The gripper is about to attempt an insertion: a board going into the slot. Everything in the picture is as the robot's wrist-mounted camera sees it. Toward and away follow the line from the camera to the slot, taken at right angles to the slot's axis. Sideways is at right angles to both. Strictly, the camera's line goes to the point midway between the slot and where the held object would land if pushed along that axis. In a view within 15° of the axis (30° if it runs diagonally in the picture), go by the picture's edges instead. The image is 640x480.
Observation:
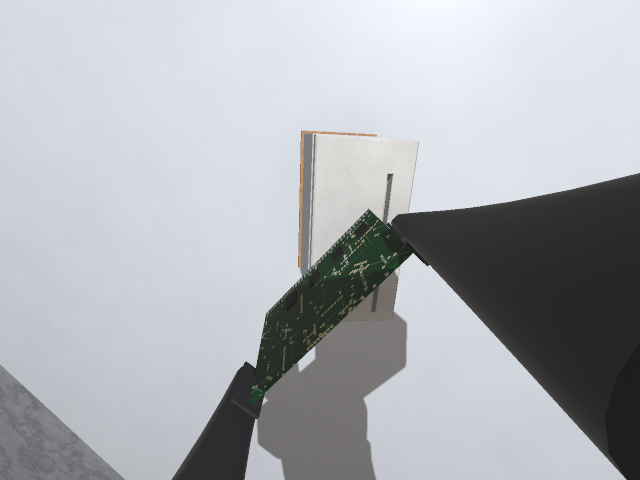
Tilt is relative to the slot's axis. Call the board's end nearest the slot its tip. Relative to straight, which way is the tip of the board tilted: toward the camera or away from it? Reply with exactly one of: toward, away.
away
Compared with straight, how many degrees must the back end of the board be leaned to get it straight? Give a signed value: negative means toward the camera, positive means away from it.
+2°
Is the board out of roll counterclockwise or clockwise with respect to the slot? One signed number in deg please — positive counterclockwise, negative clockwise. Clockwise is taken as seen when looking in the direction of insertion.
-41
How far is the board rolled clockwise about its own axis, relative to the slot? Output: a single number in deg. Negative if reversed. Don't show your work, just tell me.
41
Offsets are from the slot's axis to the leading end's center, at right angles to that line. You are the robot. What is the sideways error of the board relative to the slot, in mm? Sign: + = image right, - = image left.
-30.4 mm
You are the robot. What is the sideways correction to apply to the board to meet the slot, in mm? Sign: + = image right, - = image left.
+30.4 mm
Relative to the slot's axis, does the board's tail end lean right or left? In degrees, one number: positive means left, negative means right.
2
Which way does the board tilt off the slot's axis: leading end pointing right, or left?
right
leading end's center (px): (316, 264)
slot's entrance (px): (381, 249)
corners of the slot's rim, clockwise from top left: (387, 175), (393, 175), (375, 311), (371, 311)
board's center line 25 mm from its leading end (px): (319, 290)
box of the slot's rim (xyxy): [371, 175, 393, 311]
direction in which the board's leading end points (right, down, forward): [-0.08, -0.32, 0.94]
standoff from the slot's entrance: 2.6 mm
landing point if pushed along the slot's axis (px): (315, 261)
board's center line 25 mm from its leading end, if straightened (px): (322, 291)
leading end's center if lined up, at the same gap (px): (383, 251)
